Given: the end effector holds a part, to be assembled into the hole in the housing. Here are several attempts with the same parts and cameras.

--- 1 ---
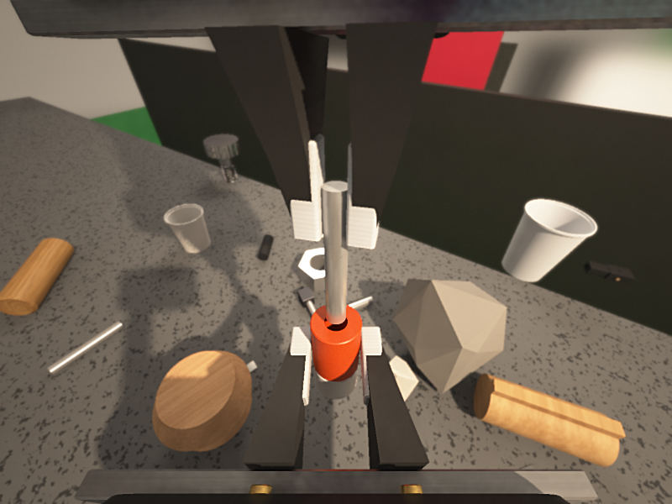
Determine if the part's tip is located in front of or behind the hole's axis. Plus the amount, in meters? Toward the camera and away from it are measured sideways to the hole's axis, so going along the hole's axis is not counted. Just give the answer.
0.0000 m
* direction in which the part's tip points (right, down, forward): [0.00, 0.81, 0.59]

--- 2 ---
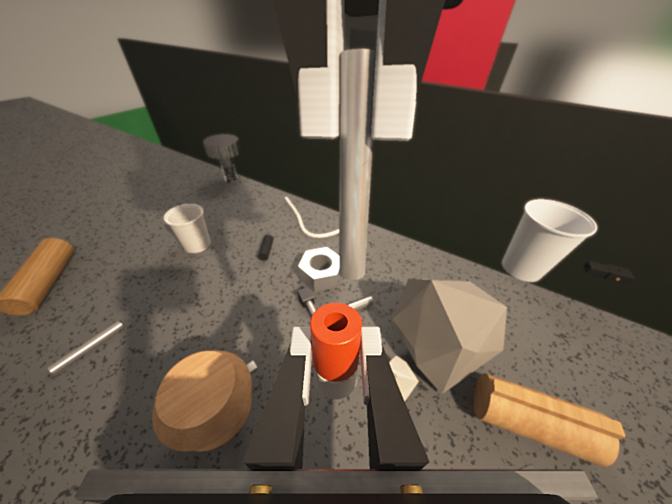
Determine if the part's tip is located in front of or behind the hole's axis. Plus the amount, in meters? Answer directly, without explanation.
0.0075 m in front
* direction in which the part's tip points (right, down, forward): [0.00, 0.89, 0.46]

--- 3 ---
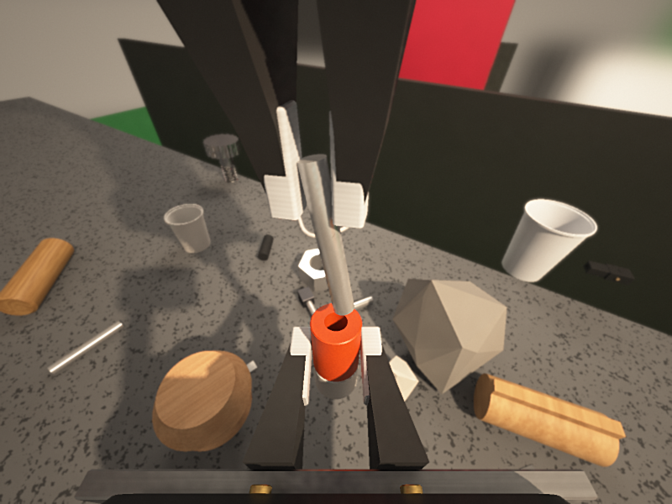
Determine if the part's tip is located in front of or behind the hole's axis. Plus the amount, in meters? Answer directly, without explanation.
0.0025 m in front
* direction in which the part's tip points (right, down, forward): [0.17, 0.82, 0.54]

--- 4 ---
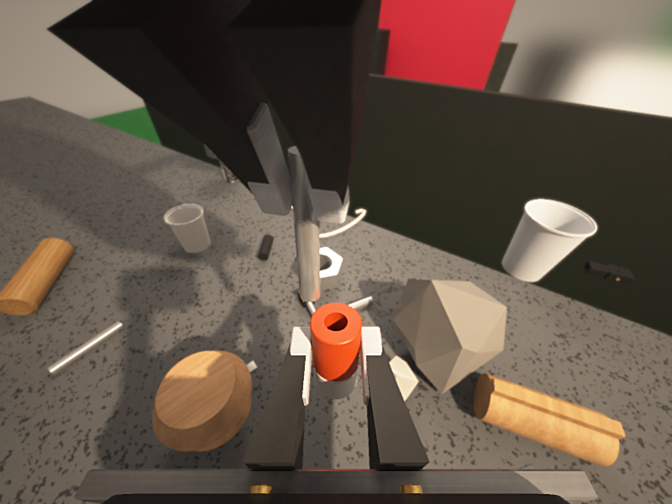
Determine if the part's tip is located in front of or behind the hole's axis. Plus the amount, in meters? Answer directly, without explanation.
0.0033 m behind
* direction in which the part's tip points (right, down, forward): [-0.03, 0.79, 0.61]

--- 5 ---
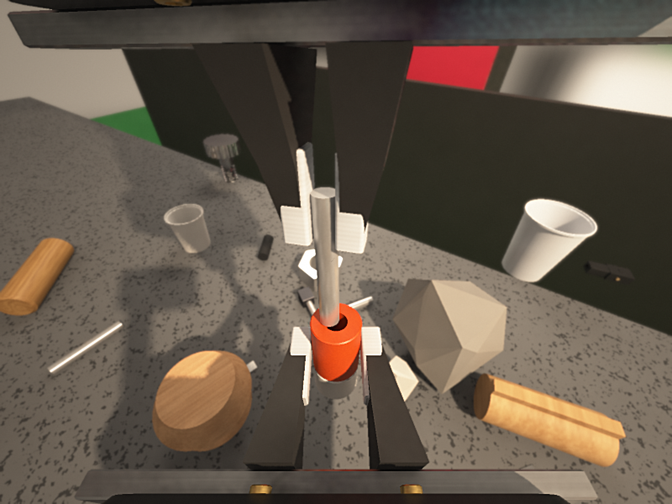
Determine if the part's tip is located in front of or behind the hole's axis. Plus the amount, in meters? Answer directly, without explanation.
0.0007 m behind
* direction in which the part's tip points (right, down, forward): [0.01, 0.81, 0.59]

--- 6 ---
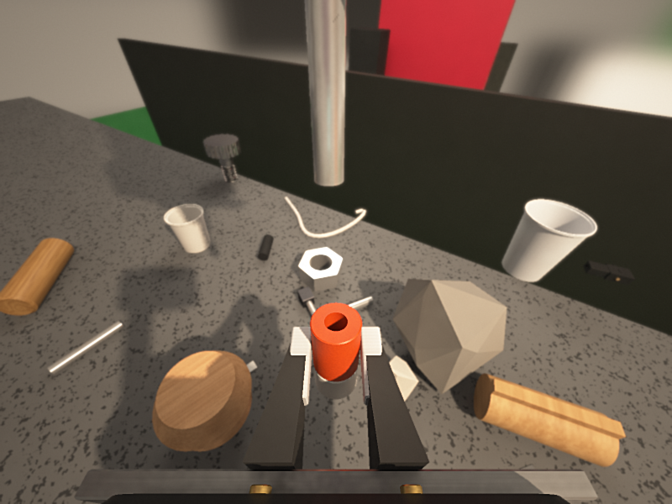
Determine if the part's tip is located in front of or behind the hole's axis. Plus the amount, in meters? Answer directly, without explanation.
0.0008 m in front
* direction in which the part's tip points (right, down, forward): [0.00, 0.81, 0.59]

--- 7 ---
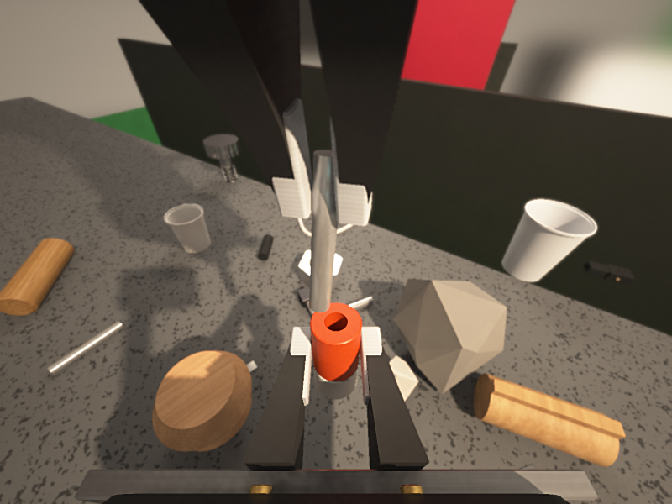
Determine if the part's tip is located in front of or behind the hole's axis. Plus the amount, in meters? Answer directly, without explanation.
0.0016 m in front
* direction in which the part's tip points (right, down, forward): [-0.08, 0.84, 0.54]

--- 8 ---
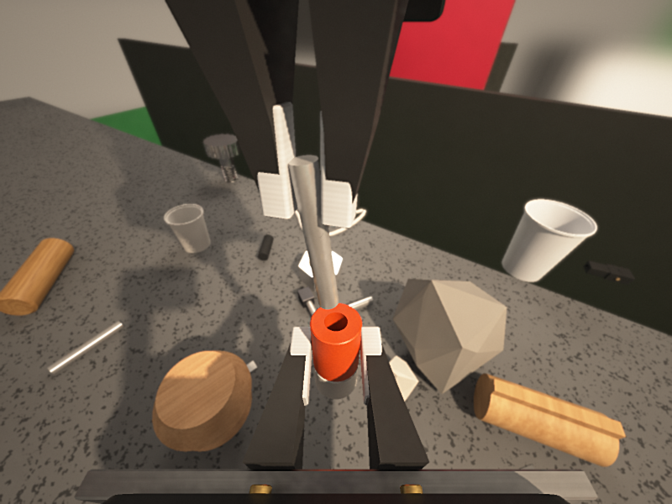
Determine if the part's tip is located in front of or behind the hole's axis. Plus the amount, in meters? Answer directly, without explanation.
0.0009 m behind
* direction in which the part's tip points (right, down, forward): [0.11, 0.79, 0.60]
